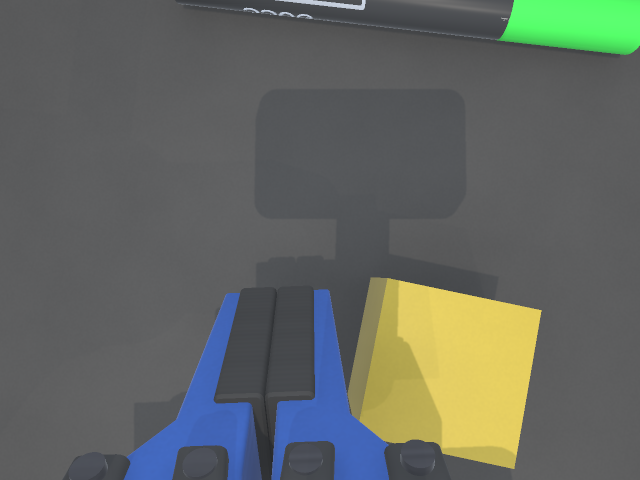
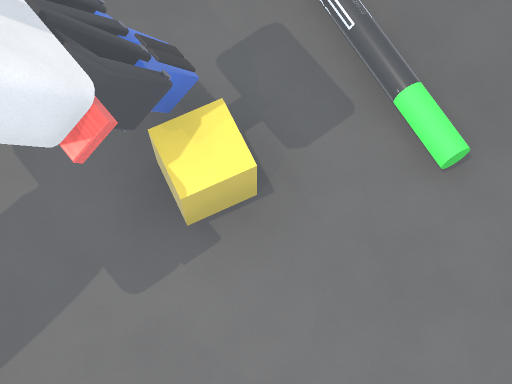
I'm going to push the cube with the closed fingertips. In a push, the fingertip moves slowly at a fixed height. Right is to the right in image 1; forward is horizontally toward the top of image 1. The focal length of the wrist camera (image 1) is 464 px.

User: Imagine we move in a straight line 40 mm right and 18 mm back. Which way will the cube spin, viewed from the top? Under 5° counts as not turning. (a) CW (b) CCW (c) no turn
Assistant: b

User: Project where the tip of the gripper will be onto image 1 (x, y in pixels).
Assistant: (448, 407)

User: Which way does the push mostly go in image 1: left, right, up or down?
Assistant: right

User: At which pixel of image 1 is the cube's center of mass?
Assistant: (431, 357)

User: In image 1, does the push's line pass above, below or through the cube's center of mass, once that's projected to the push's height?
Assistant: Below it

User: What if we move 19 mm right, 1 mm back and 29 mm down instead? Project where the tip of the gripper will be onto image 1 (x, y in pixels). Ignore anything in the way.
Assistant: (353, 324)
